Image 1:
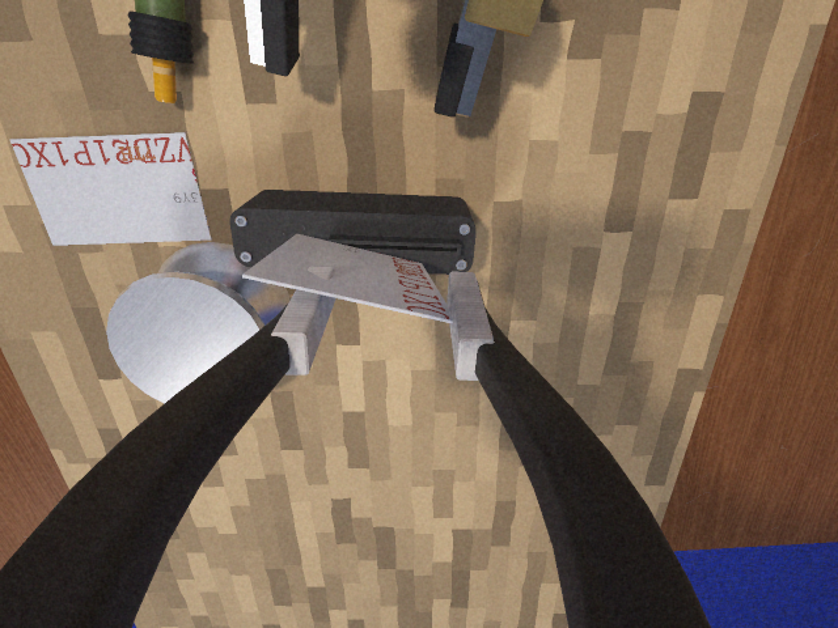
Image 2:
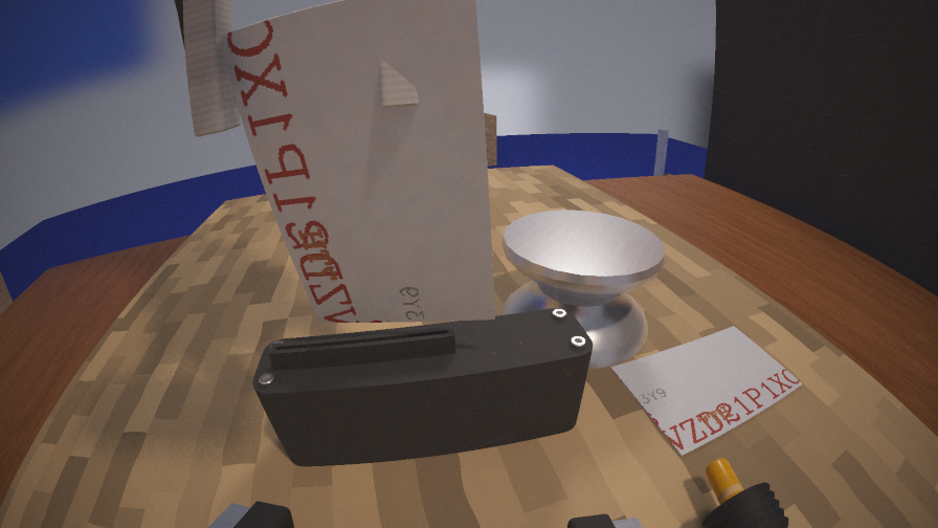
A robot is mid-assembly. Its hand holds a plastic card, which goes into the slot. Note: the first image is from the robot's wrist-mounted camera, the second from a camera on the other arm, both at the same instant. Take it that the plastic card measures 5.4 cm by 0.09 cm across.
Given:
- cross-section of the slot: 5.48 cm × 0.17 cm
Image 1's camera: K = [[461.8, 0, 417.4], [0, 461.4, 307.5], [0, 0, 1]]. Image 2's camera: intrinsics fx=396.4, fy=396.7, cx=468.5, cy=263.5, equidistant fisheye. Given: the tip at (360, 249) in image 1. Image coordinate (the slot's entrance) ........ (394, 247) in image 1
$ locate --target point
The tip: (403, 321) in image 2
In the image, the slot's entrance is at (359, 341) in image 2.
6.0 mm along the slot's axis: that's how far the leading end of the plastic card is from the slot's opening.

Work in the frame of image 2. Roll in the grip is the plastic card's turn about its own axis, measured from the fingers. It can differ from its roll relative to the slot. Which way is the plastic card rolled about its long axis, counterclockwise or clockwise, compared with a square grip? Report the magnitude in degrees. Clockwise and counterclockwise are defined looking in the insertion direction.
Clockwise, 12 degrees

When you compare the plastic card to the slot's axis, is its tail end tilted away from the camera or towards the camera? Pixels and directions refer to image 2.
Towards

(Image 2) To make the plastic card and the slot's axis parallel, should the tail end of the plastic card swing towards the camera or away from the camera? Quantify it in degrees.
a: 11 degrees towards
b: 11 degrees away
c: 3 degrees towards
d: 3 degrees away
b

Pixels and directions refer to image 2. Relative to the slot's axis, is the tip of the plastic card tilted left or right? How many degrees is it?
Right, 6 degrees

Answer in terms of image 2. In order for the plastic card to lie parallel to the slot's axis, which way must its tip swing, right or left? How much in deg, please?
Left, 6 degrees

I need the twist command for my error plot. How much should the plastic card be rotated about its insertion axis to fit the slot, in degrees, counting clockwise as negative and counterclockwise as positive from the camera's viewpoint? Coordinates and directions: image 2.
13°

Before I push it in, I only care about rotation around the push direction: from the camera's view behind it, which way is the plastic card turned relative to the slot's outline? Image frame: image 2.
Clockwise
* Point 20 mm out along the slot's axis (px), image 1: (392, 264)
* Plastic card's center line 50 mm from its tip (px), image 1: (357, 272)
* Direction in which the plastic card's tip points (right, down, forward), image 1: [-0.10, -0.27, 0.96]
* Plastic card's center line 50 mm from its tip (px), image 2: (363, 164)
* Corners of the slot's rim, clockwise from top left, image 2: (277, 346), (445, 330), (446, 333), (276, 349)
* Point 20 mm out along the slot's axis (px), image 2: (347, 284)
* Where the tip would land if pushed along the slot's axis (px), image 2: (405, 337)
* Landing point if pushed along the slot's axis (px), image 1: (361, 245)
